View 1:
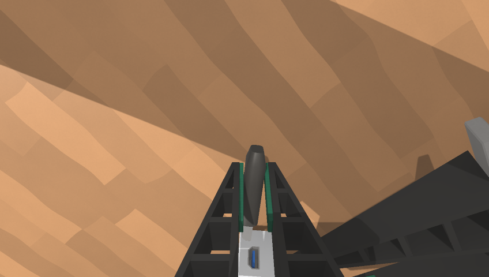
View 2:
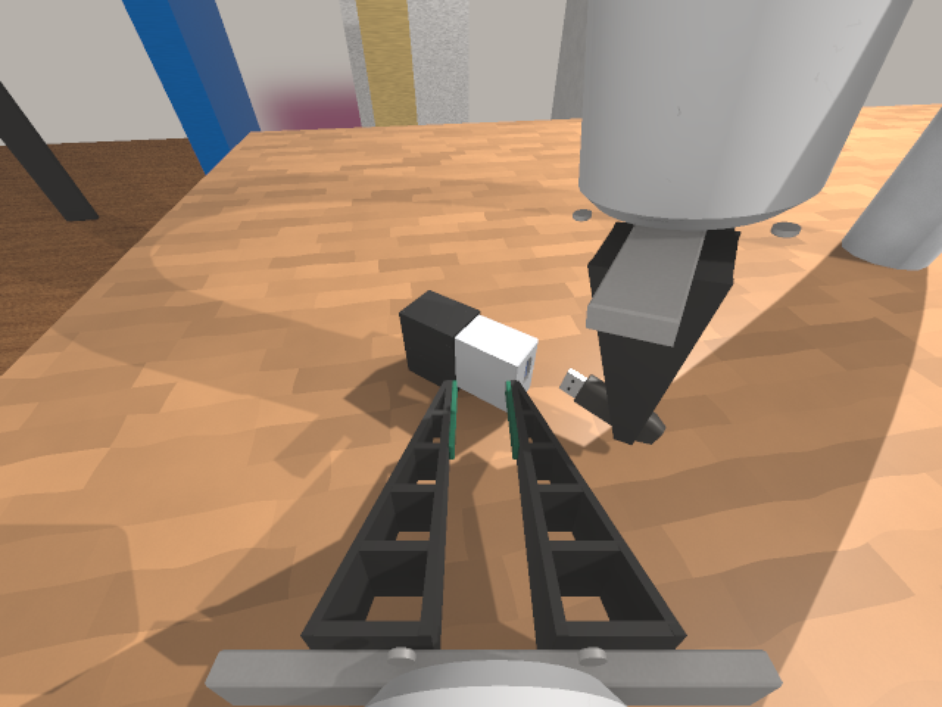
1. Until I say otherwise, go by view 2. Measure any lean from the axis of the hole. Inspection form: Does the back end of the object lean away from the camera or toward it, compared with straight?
The back end leans 5° away from the camera.

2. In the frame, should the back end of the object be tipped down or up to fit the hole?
up

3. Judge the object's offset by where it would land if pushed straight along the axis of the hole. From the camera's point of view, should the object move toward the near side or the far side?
Toward the near side.

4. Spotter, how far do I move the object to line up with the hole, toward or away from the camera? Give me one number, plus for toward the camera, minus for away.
+3.5 mm

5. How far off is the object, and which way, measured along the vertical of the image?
3.8 mm toward the top

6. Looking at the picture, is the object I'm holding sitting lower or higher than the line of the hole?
higher
